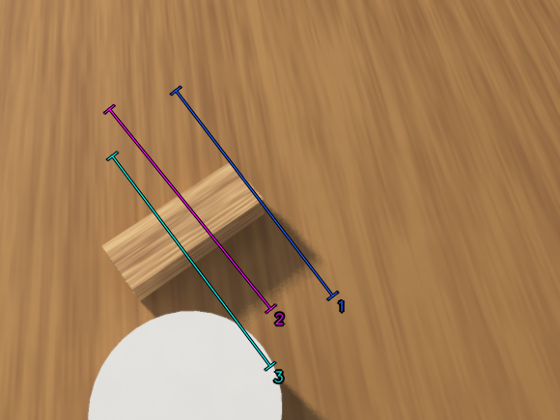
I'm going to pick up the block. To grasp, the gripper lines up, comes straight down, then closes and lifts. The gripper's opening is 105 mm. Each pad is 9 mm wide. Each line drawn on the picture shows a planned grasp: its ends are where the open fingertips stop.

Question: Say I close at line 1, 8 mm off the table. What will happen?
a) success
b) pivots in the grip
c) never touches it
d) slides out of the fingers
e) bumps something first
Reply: a
